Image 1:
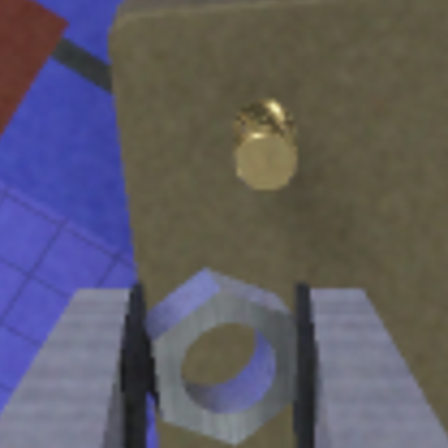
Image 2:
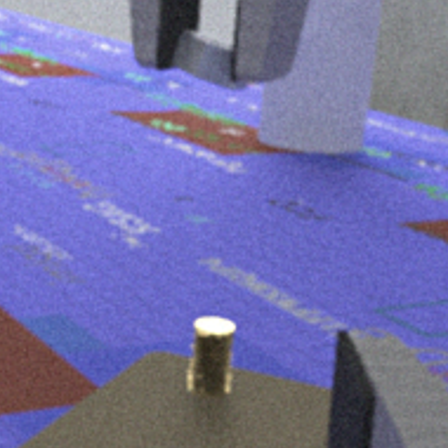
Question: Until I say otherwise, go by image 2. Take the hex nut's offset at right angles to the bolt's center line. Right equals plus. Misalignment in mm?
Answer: -5.6 mm
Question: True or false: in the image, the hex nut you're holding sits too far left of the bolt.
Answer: True
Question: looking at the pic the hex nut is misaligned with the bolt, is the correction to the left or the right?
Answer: to the right
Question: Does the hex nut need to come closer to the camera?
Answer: Yes.
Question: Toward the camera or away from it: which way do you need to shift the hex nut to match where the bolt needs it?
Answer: Toward
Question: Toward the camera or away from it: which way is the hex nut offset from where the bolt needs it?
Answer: Away
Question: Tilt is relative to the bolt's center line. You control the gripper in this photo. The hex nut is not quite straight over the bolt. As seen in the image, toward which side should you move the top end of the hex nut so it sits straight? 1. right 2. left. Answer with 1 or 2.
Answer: 2
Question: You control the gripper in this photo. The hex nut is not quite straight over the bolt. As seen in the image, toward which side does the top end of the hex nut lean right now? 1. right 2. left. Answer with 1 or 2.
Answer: 1
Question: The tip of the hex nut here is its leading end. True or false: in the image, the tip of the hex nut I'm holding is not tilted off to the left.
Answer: False
